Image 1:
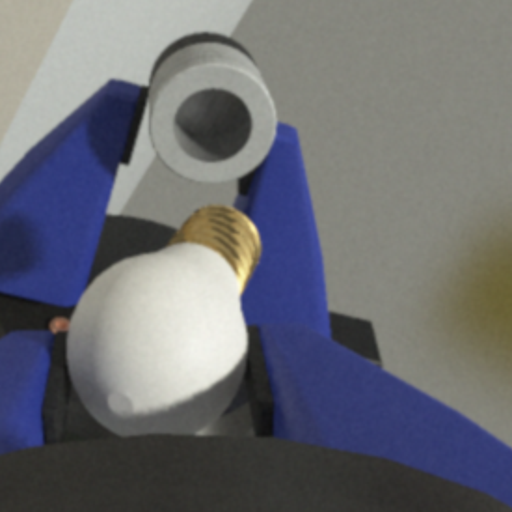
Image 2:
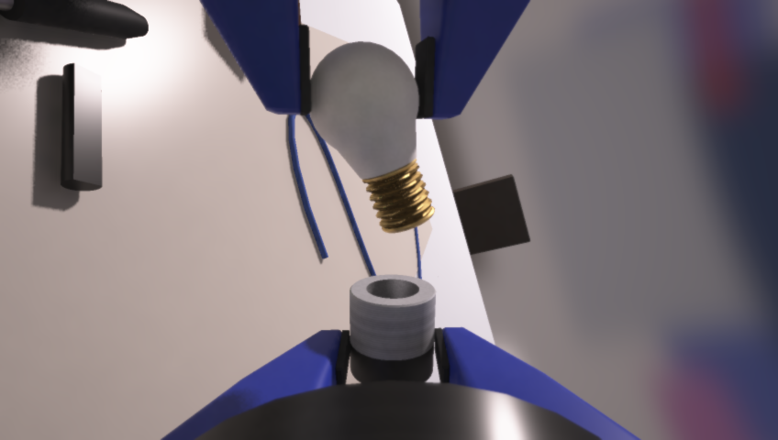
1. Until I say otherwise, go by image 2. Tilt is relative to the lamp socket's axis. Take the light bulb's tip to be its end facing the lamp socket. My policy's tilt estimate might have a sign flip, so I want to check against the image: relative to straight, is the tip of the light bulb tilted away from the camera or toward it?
The tip is tilted away from the camera.
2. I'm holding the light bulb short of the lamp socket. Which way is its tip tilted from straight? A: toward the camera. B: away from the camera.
B
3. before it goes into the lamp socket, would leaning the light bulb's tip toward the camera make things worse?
no
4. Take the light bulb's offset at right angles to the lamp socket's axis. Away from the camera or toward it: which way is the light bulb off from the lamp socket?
toward
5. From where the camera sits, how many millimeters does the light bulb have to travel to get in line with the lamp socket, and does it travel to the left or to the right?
3.8 mm, to the left
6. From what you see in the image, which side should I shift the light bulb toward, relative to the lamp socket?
The left
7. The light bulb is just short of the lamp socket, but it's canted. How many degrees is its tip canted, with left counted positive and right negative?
-20.9°
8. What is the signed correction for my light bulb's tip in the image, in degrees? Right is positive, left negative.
-20.9°
